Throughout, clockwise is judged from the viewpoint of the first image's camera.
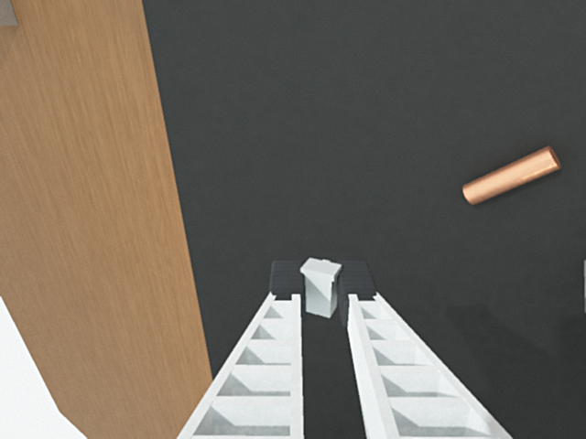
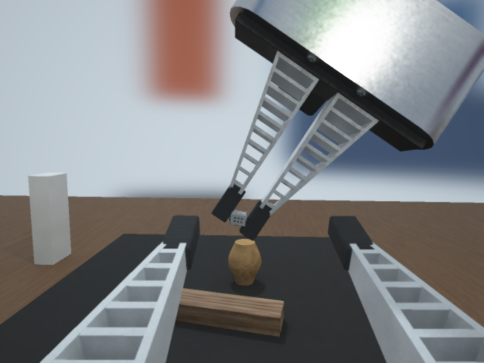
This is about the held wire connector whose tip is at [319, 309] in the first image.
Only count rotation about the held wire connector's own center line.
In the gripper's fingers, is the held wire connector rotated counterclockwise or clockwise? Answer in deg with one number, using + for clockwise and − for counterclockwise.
+24
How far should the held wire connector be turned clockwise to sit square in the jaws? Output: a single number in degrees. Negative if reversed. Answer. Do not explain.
-24
